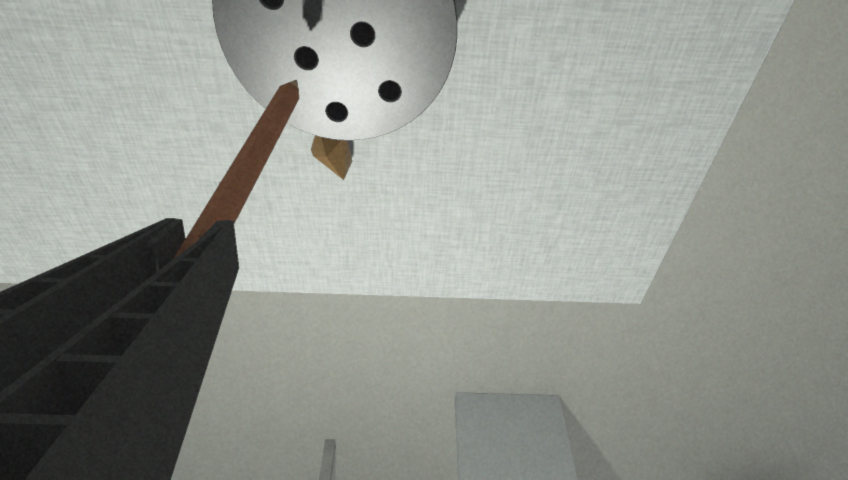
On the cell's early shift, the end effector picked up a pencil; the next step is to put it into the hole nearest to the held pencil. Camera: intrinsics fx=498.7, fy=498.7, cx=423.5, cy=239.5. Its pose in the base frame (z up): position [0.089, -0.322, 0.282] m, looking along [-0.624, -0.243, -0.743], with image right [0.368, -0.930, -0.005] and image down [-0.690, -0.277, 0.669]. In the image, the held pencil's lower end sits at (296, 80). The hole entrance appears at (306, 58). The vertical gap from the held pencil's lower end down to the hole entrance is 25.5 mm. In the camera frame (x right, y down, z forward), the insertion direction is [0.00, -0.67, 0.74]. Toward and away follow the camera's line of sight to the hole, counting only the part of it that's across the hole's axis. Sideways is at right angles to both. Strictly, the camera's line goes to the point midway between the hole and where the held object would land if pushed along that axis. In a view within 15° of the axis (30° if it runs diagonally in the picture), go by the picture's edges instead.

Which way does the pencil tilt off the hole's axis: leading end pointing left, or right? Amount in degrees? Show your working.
Leading end at (296, 80)
50 mm back along its center line: (265, 134)
If it were straight, that would be at (270, 138)
The difference has a component of 5.7 px left
At about 2.86 px/mm, that's 5.7 / 2.86 = 2.0 mm
Its back end leans asin(2.0 / 50) = 2° that way, so its leading end points right
=> Right, 2°

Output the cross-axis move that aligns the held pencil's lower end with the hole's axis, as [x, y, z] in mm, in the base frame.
[-0.3, 0.1, 0.0]

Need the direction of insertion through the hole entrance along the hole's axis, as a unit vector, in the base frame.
[0.00, 0.00, -1.00]

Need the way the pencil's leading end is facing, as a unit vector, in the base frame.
[-0.02, -0.04, -1.00]

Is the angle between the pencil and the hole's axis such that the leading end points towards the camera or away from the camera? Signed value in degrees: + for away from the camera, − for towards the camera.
1

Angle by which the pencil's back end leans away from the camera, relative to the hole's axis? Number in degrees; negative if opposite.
-1

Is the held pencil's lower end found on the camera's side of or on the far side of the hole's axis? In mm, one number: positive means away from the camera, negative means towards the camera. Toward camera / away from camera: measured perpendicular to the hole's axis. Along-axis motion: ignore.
-0.3

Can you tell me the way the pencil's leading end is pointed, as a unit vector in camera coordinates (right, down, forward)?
[0.03, -0.65, 0.76]

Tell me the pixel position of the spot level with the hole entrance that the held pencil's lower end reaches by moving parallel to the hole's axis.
(306, 57)
